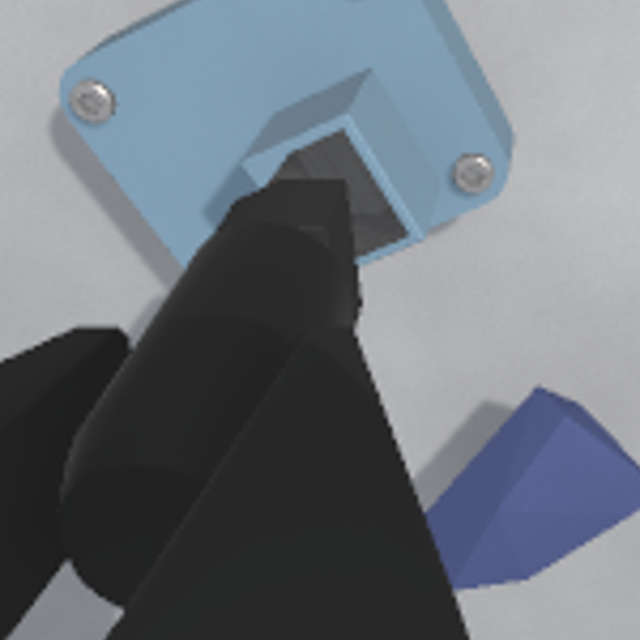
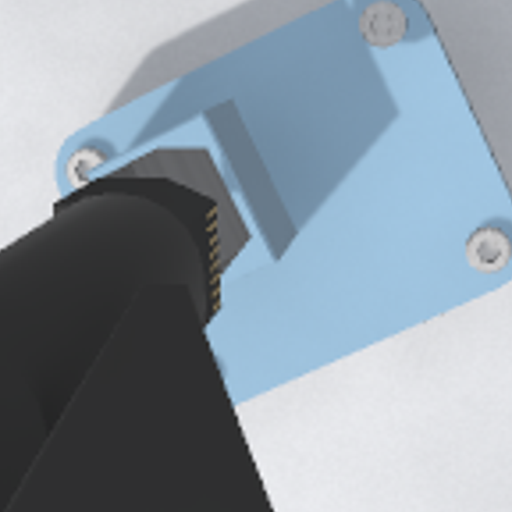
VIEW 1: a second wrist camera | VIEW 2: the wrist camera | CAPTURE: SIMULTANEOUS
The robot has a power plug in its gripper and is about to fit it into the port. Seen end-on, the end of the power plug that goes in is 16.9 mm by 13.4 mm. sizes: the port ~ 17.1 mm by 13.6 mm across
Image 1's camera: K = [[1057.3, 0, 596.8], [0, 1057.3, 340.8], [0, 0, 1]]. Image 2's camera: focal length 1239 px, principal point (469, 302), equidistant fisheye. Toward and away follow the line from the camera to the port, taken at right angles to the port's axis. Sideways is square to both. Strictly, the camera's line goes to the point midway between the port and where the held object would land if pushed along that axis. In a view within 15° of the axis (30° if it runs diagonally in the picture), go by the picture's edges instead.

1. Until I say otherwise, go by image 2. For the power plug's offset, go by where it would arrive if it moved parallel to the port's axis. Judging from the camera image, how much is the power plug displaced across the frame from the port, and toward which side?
1.0 mm toward the right

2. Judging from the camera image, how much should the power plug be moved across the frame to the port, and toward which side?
1.0 mm toward the left

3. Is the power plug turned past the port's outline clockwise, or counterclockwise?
clockwise

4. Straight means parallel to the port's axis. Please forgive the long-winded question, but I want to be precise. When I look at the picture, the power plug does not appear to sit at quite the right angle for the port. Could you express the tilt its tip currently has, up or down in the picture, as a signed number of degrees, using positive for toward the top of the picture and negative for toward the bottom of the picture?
+2°

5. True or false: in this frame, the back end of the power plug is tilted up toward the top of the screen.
False

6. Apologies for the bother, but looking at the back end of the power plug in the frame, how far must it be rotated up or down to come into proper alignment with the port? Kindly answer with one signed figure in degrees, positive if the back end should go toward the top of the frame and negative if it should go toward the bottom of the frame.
+2°

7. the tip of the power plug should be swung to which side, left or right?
left

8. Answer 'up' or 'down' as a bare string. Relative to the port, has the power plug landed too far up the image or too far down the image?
down
